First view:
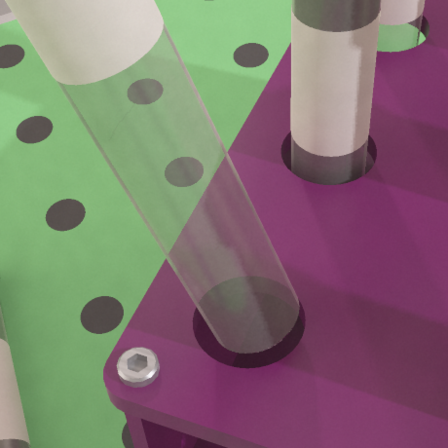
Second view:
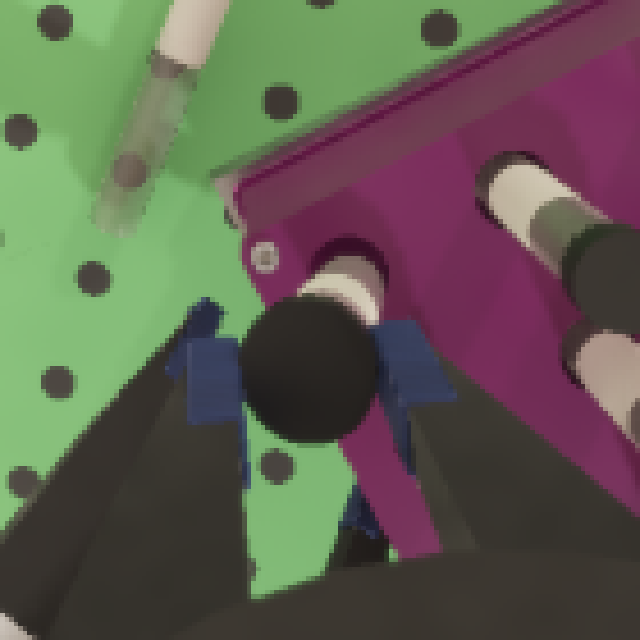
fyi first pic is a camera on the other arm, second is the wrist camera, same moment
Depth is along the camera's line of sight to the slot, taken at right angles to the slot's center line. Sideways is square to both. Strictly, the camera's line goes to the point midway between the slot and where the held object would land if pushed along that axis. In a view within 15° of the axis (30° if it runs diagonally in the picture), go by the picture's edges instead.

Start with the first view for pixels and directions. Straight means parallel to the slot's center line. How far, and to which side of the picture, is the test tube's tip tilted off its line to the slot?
18° to the right
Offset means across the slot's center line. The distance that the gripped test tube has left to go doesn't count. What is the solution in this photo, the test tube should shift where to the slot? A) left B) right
A
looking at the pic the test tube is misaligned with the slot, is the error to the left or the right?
to the right
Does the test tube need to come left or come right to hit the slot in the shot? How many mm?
Left, 1 mm
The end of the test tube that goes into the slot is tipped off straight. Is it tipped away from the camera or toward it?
toward
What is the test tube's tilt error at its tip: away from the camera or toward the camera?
The tip is off by 4° toward the camera.
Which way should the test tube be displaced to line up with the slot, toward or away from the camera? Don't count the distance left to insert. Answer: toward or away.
away
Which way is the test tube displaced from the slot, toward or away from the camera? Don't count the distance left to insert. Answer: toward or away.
toward
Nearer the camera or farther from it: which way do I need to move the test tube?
Farther from it.
